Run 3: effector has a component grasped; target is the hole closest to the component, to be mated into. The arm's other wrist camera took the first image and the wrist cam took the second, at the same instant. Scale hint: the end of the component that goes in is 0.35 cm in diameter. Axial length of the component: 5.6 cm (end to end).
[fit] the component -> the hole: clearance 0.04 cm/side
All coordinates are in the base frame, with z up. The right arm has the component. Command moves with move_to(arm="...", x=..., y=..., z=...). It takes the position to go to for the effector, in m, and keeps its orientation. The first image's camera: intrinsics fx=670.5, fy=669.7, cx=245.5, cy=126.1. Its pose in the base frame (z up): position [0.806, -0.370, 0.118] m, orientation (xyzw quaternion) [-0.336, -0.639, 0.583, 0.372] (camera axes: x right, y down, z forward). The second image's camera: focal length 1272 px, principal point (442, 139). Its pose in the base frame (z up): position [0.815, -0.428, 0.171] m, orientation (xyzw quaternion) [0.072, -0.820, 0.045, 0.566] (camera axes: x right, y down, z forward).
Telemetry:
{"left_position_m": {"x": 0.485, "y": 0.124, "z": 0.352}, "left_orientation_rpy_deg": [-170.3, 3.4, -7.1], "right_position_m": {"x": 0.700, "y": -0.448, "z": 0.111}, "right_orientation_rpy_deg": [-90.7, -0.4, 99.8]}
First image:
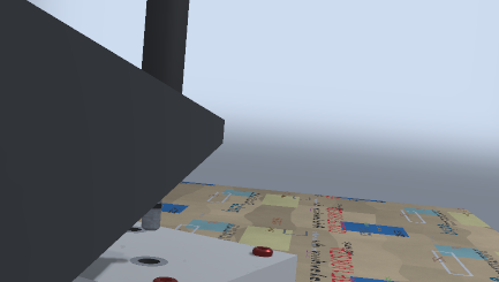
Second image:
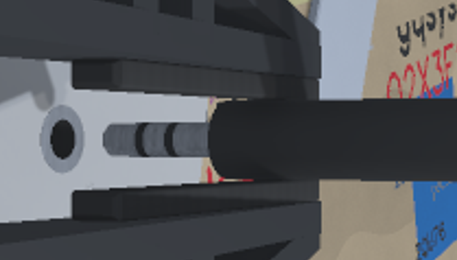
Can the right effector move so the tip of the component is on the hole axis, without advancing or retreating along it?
move_to(arm="right", x=0.700, y=-0.448, z=0.111)

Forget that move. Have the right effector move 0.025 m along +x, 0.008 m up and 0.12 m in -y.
move_to(arm="right", x=0.725, y=-0.568, z=0.119)
